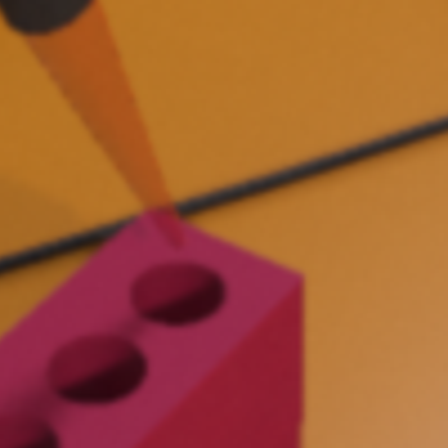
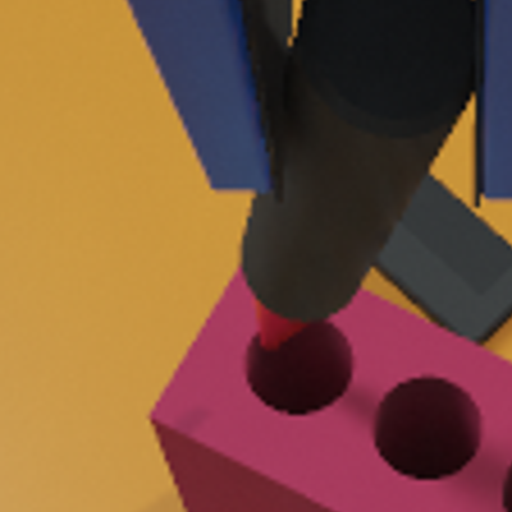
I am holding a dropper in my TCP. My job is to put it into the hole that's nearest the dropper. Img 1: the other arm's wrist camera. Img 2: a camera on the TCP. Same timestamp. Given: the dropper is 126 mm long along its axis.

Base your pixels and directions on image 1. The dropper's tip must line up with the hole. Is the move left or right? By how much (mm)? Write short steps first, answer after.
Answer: Tip at (179, 244), hole at (177, 293)
Gap along the axis ≈ 7.0 mm
Pushed straight in, it lands at (181, 278)
Its miss has a component of 4.2 px right
Scale that way ≈ 6.33 px/mm
Offset = 4.2 / 6.33 = 0.7 mm
Final answer: 0.7 mm left

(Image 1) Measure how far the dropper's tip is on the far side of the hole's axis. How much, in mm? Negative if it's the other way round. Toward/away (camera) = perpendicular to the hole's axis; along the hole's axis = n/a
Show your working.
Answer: Image 1: tip at (179, 244), hole at (177, 293)
Image 2: tip at (269, 340), hole at (299, 363)
Let g be the gap along the axis, d the offset away from image 1's camera, and s the offset to the right in image 1
s ≈ 0.7 mm
In image 1 it looks 7.5 mm out along the axis: 0.75 g + 0.67 d = 7.5
In image 2 it looks -3.5 mm across the axis (right is positive): -1.0 d + 0.01 s = -3.5
Solving: g = 6.9 mm, d = 3.5 mm
Final answer: 3.5

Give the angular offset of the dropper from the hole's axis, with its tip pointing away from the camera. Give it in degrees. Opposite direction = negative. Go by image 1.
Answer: 7

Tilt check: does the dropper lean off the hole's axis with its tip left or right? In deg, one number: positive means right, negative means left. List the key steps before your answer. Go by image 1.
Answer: Tip at (179, 244)
30 mm back along its center line: (110, 112)
If it were straight, that would be at (170, 85)
The difference has a component of 61.7 px left
At about 6.95 px/mm, that's 61.7 / 6.95 = 8.9 mm
Its back end leans asin(8.9 / 30) = 17° that way, so its tip points right
Final answer: 17
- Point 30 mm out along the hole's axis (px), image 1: (169, 139)
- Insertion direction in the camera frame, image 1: [0.05, 0.76, 0.65]
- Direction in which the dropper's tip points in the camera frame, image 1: [0.34, 0.62, 0.70]
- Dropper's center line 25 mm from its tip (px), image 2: (283, 305)
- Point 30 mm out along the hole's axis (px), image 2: (279, 258)
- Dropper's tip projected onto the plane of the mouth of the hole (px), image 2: (273, 363)
